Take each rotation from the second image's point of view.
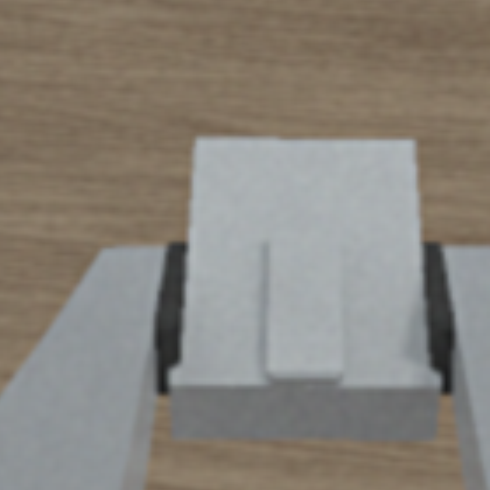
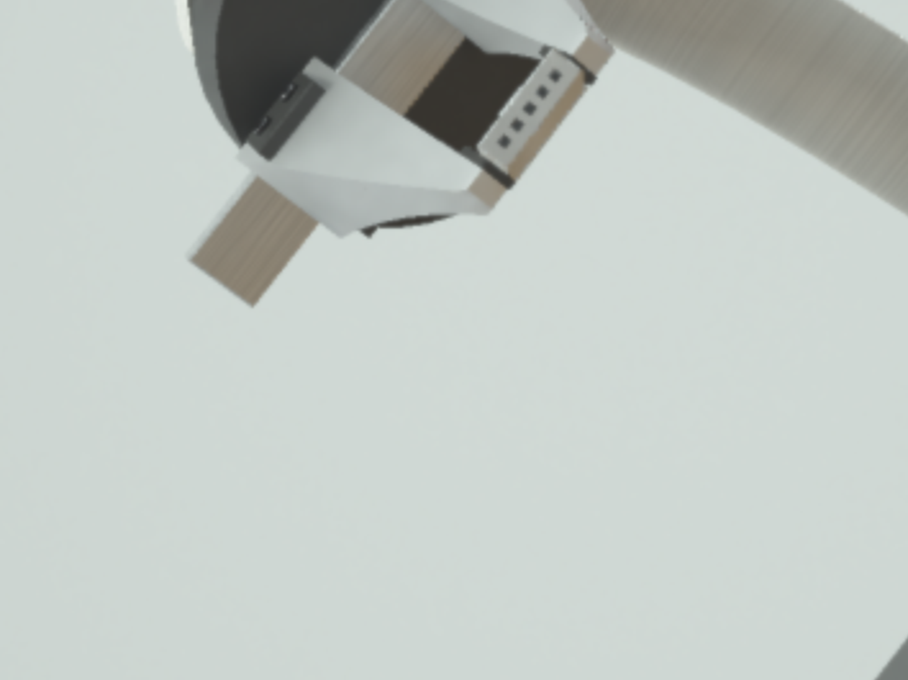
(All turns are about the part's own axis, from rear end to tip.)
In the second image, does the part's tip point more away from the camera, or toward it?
toward
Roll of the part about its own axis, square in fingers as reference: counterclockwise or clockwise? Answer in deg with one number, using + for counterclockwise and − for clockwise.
+1
